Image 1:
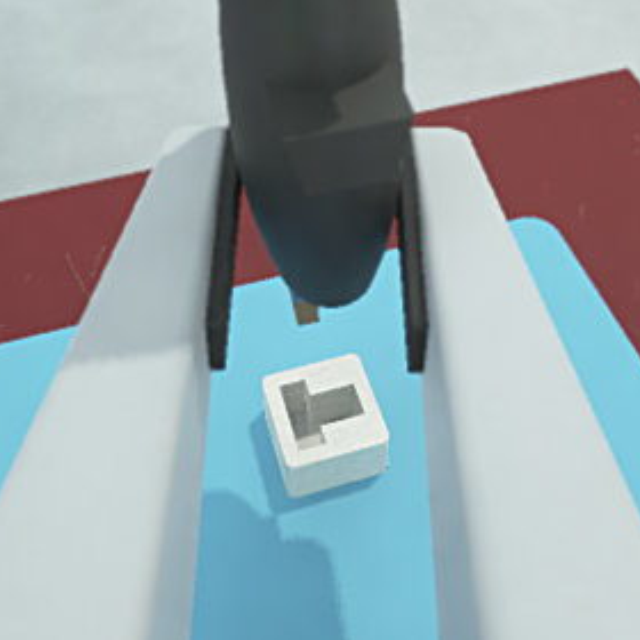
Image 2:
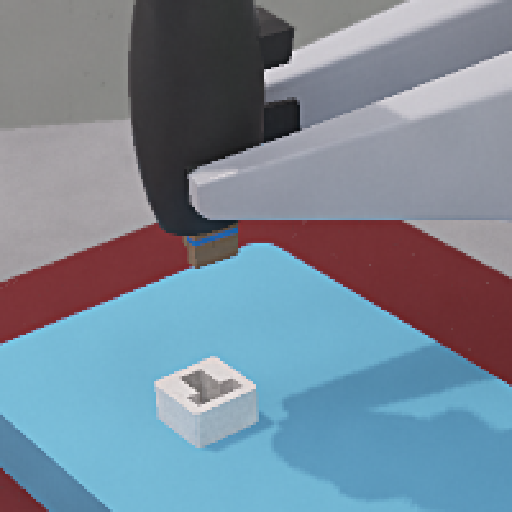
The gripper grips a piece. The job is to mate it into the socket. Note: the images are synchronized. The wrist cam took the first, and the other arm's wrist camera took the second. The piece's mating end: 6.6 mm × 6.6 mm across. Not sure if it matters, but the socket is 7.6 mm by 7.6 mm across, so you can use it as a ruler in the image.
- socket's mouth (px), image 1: [324, 408]
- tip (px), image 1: [327, 289]
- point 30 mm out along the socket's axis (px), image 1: [322, 202]
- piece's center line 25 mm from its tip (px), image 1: [312, 74]
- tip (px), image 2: [204, 252]
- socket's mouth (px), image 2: [205, 384]
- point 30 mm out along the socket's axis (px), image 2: [190, 191]
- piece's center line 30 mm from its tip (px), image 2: [195, 46]
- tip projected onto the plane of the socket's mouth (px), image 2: [214, 381]
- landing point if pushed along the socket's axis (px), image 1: [327, 420]
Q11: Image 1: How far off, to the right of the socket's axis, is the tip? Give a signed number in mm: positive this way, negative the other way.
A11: 0.3
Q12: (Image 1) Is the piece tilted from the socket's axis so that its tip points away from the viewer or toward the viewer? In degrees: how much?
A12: away, 1°
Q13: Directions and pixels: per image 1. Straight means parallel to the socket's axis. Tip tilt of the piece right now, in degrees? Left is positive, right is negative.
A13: -2°
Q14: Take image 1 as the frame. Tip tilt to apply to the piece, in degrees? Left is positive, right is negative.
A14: +2°
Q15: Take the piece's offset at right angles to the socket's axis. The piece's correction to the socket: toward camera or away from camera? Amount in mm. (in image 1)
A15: Away from camera, 1.4 mm.
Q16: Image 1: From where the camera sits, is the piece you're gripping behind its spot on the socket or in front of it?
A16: In front
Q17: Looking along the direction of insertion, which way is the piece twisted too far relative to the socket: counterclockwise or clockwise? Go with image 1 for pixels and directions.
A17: clockwise
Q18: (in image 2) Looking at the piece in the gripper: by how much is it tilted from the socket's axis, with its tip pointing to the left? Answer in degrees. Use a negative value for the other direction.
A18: 1
